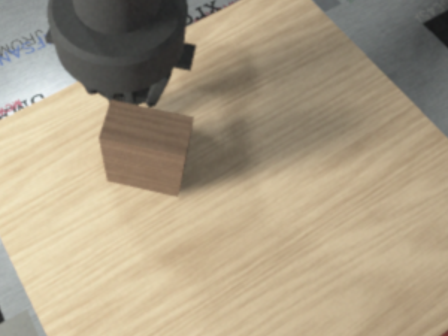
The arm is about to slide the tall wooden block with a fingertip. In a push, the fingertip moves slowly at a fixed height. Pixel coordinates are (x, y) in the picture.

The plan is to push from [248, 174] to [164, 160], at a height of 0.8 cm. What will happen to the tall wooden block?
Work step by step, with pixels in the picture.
In the picture, it goes mostly left.
The center of mass is at [146, 151]. Projected to the push's height, it's at [146, 168].
The push's line passes above the center of mass.
Pushing left, above the center of mass, turns it counterclockwise.
Answer: It slides, and turns counterclockwise by about 15° (seen from above).
